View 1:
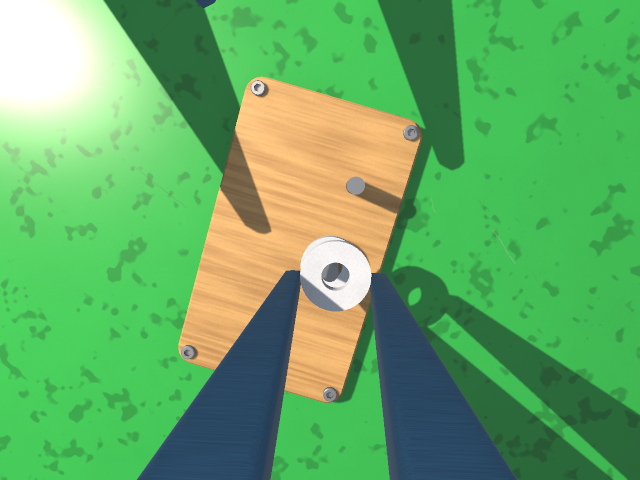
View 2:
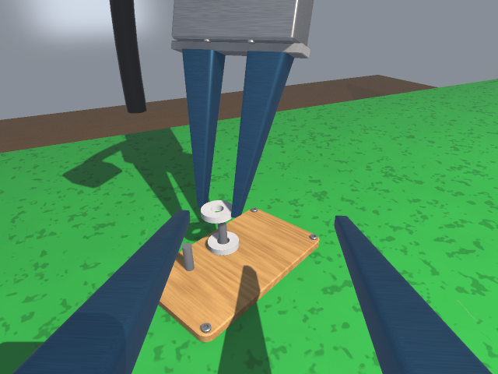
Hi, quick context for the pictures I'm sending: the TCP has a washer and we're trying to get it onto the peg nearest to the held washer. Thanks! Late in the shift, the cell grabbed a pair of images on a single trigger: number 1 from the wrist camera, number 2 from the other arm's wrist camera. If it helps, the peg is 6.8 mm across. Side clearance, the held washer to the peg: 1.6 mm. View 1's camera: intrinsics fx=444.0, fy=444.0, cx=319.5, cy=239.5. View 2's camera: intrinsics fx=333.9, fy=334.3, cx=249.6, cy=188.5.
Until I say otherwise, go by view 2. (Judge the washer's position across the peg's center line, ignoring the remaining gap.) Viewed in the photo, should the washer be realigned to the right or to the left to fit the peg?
Right
